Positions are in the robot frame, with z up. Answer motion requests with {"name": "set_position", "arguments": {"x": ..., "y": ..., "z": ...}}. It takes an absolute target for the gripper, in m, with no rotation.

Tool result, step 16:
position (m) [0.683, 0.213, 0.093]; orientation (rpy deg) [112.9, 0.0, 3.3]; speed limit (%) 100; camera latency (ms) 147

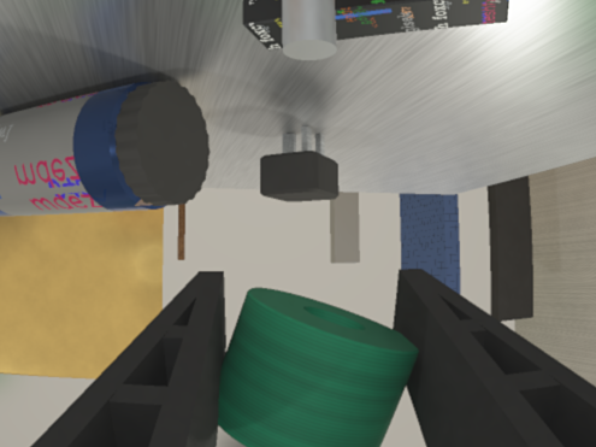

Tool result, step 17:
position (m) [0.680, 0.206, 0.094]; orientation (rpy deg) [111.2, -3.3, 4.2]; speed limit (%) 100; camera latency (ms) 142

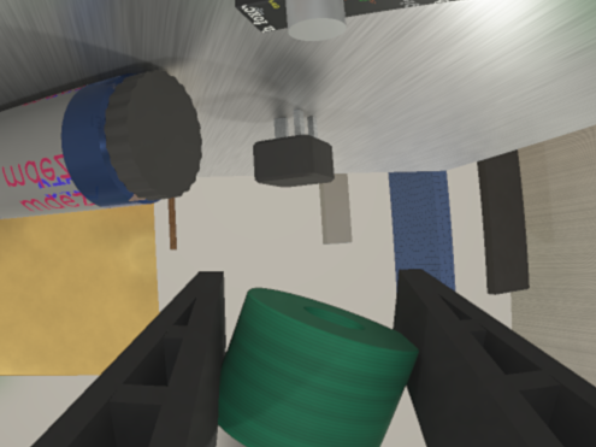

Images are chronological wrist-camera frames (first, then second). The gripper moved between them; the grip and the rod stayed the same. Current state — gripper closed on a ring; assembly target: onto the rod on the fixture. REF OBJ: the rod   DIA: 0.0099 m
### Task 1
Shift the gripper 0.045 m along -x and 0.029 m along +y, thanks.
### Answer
{"name": "set_position", "arguments": {"x": 0.635, "y": 0.235, "z": 0.094}}
